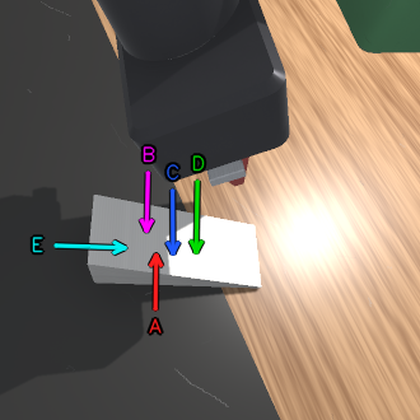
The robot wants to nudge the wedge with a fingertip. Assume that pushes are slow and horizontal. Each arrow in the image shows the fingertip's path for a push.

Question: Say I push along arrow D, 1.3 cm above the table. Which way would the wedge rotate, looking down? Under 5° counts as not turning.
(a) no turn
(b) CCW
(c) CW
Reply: c
